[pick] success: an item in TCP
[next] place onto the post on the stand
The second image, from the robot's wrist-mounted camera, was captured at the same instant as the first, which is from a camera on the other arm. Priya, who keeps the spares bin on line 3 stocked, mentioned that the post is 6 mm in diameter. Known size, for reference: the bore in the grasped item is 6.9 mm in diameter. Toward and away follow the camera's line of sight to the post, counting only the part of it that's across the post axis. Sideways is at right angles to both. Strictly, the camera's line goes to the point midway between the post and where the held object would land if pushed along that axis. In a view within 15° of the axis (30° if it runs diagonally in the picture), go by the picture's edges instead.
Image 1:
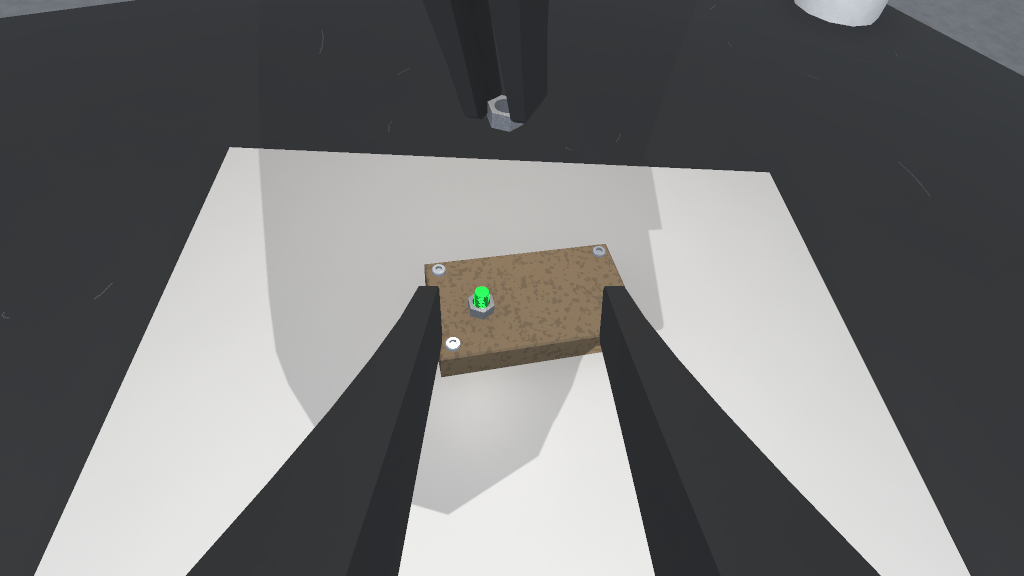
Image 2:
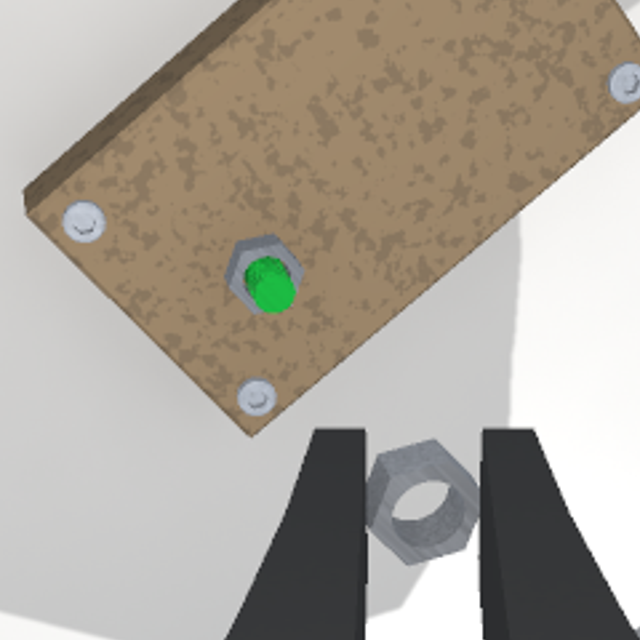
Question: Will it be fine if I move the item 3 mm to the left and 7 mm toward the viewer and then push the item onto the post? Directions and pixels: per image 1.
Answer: Yes. It's already straight, so go ahead.
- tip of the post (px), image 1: [481, 291]
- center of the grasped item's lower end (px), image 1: [505, 121]
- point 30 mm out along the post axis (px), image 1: [485, 238]
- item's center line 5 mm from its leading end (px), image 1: [506, 106]
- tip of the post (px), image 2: [274, 294]
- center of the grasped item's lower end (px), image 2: [414, 488]
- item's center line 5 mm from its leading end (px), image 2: [428, 514]
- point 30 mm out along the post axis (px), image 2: [319, 381]
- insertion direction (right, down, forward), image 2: [-0.25, -0.43, 0.86]
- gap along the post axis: 72 mm
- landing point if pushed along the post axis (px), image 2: [274, 241]
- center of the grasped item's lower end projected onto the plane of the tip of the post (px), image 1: [491, 278]
